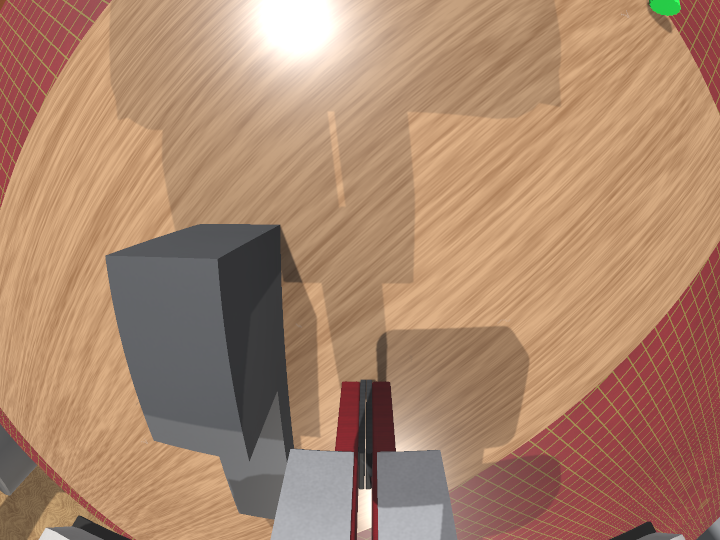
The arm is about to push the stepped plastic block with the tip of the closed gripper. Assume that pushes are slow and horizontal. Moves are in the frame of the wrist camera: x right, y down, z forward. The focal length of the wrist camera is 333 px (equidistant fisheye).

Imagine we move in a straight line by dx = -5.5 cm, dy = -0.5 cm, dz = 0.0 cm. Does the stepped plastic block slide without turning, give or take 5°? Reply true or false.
false
